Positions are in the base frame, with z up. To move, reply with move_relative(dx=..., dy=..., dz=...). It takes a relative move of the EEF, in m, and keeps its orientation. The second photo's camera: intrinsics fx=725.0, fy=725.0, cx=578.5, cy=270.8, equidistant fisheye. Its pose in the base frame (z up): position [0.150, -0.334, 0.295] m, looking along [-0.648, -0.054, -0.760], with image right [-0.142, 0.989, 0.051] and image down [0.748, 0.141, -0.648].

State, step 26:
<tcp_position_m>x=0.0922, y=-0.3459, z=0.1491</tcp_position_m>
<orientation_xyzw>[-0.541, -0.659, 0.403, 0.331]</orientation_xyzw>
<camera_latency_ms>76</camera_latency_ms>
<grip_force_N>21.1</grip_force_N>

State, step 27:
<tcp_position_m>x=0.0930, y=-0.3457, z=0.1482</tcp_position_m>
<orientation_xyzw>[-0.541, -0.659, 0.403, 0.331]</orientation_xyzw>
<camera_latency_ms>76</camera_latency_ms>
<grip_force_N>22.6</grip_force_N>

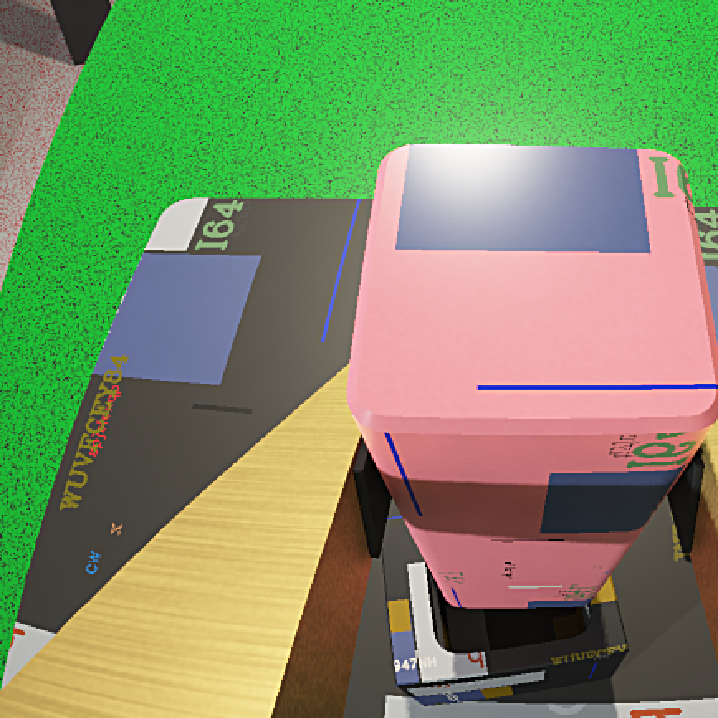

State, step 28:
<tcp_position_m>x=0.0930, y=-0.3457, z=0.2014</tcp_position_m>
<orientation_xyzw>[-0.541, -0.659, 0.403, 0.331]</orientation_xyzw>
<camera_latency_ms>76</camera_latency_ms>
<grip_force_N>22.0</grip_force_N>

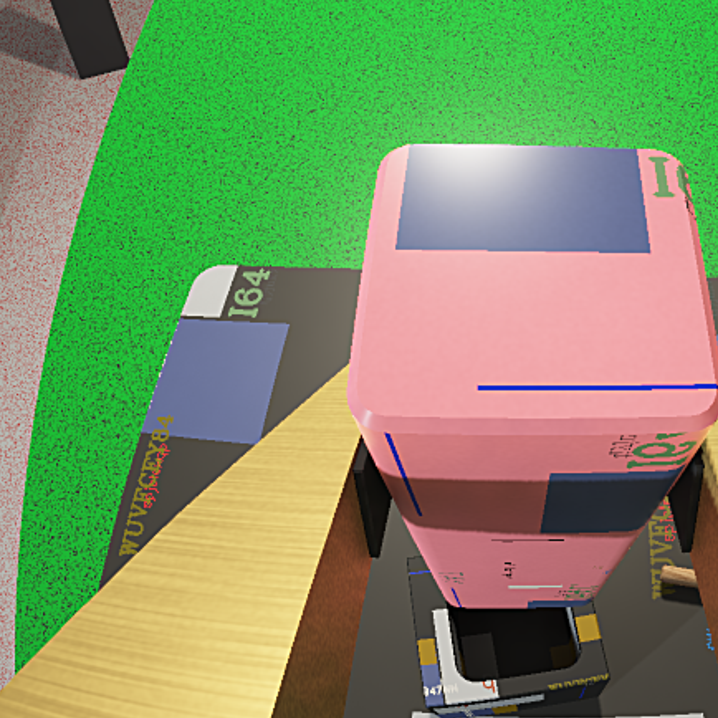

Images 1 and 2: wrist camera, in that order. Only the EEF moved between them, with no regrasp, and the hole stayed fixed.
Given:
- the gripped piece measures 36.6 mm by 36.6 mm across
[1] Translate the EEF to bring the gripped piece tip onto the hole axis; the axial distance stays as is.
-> move_relative(dx=0.0047, dy=-0.0034, dz=0.0000)

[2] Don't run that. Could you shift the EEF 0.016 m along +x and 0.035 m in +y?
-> move_relative(dx=0.0160, dy=0.0350, dz=0.0000)

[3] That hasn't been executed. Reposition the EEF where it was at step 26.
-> move_relative(dx=-0.0008, dy=-0.0002, dz=-0.0523)
